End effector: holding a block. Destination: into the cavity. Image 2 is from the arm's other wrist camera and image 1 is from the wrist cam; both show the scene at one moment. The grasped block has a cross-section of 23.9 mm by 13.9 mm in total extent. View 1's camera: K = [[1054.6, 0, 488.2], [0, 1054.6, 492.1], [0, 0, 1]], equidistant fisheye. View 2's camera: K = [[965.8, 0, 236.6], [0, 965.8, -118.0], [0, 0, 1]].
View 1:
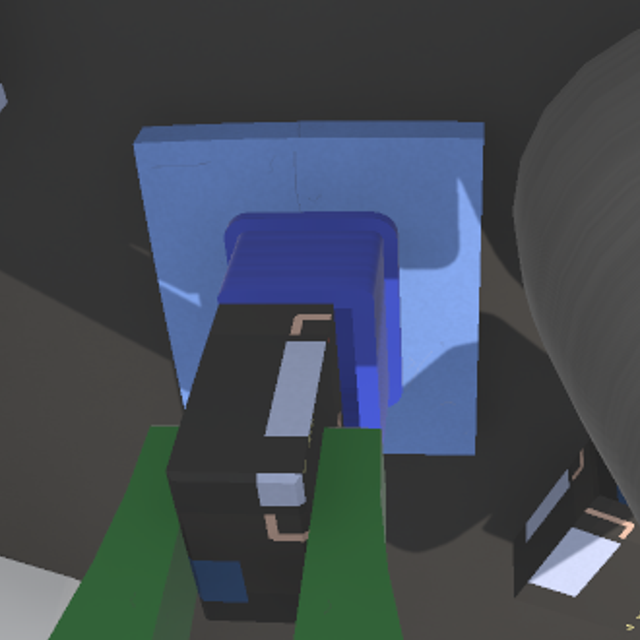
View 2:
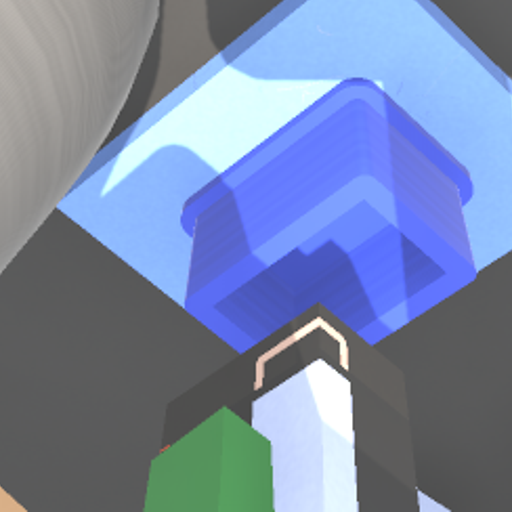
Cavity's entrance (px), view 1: (303, 381)
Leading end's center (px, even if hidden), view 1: (286, 377)
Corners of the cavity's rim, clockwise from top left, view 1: (240, 308), (351, 308), (361, 448), (261, 446)
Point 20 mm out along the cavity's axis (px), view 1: (283, 485)
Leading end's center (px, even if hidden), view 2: (282, 383)
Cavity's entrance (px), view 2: (327, 290)
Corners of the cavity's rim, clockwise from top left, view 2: (212, 306), (363, 199), (447, 273), (294, 372)
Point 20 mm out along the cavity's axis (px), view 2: (333, 443)
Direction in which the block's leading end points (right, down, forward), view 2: [0.06, -0.39, 0.92]
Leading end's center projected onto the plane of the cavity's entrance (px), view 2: (283, 323)
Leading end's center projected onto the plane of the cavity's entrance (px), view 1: (295, 337)
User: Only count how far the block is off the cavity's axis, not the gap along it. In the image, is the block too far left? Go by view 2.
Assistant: Yes
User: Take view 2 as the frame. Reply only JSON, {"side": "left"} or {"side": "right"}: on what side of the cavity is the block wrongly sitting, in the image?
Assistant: {"side": "left"}
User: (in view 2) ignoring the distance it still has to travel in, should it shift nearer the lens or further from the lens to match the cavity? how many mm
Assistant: nearer the lens, 5.5 mm
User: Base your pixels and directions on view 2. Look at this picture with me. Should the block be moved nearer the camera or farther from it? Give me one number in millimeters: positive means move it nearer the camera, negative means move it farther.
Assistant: +5.5 mm
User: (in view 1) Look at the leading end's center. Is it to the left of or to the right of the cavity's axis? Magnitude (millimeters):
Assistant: 2.4 mm left
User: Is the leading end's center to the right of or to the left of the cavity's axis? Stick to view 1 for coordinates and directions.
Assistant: Left
